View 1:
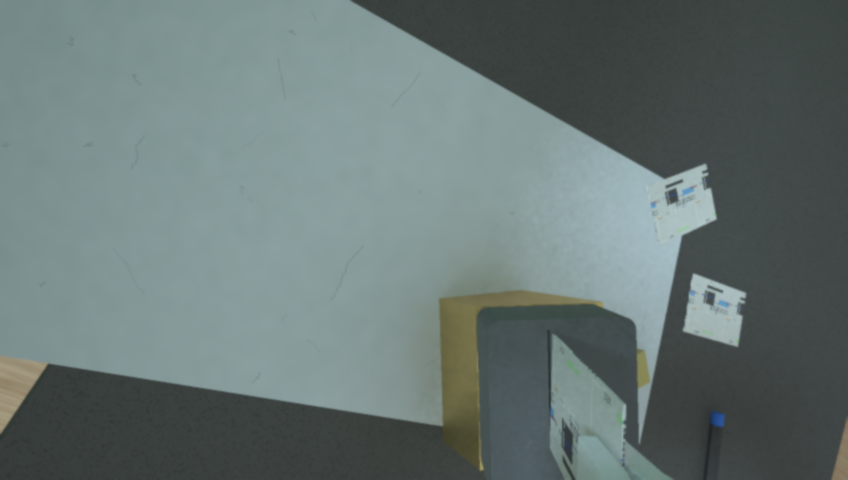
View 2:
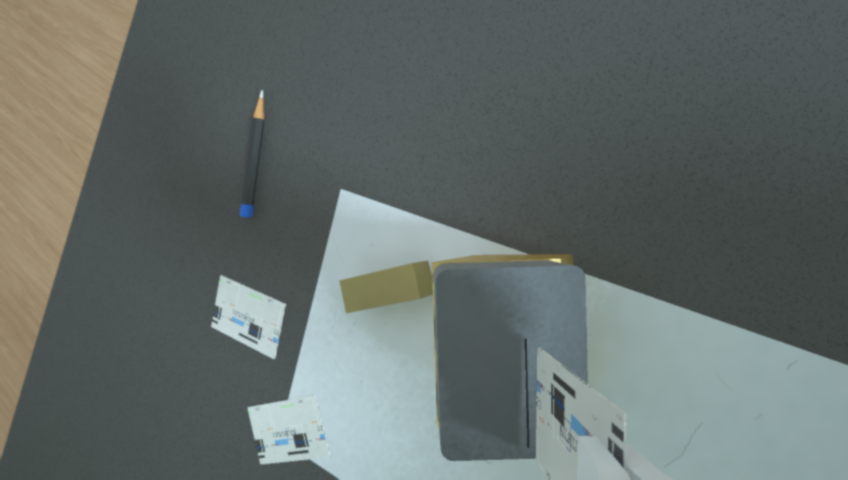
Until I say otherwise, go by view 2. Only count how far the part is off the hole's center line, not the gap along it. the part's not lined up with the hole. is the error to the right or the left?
to the right
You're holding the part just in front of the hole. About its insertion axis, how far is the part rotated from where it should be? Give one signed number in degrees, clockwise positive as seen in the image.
+2.6°
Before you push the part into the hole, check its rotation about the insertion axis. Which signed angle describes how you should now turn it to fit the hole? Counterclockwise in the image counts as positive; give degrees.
+2.6°
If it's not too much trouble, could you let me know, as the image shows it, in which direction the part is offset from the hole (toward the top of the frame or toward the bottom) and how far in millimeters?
Toward the bottom of the frame, 1 mm
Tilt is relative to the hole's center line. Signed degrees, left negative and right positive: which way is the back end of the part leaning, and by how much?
+2.7°
